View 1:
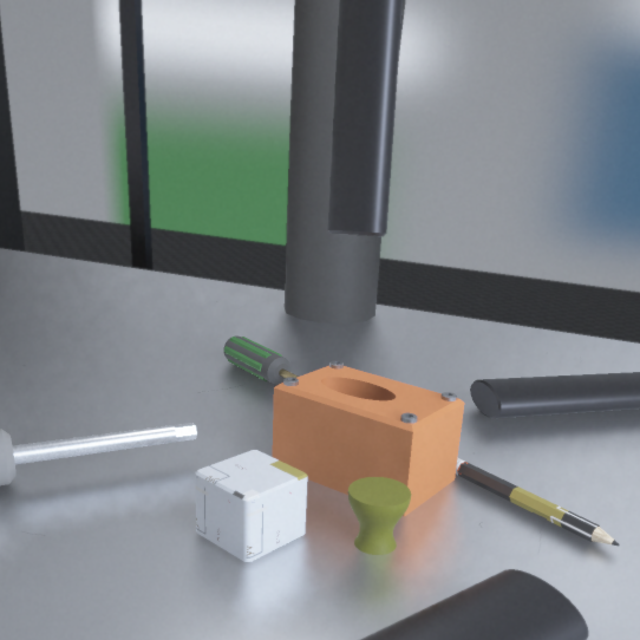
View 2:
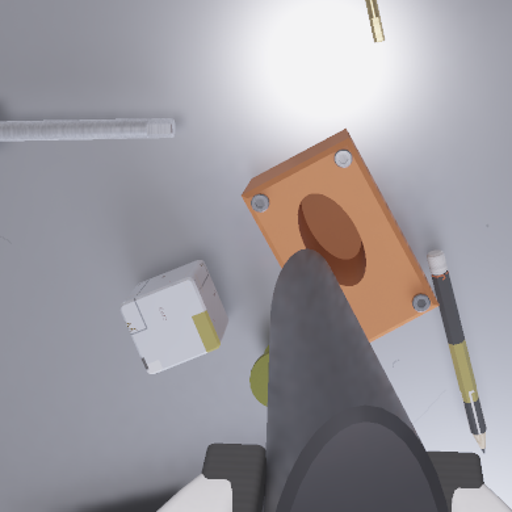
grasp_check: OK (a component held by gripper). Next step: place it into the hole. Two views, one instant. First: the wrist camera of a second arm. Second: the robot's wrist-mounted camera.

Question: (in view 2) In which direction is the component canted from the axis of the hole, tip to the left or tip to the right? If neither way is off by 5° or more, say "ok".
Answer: ok

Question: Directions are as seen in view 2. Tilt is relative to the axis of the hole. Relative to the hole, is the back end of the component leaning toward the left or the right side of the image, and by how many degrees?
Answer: Toward the right side, 3.9 degrees
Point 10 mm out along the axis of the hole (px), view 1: (359, 367)
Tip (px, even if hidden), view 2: (305, 316)
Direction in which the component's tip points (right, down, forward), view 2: [-0.11, 0.06, 0.99]
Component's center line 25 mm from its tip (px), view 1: (360, 170)

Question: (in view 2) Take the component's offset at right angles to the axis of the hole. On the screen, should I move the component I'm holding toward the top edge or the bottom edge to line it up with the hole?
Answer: top

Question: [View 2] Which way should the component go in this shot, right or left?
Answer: It should go right.
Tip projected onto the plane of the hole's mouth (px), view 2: (310, 252)

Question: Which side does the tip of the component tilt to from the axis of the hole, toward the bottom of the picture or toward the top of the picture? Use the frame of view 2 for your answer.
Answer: Down

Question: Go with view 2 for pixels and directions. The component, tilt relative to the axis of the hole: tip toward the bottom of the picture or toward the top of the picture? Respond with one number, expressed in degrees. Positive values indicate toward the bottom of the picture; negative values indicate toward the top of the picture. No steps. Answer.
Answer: 7.9
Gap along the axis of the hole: 69.1 mm
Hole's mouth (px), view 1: (357, 388)
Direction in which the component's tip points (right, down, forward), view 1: [-0.07, 0.97, 0.24]
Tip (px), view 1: (356, 234)
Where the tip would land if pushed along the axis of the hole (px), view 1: (346, 393)
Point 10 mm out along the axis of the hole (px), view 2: (332, 246)
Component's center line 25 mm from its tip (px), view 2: (309, 337)
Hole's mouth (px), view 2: (332, 240)

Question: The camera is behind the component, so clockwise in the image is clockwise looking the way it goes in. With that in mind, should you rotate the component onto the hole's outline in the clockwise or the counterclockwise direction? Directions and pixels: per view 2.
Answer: Rotate it in the counterclockwise direction.
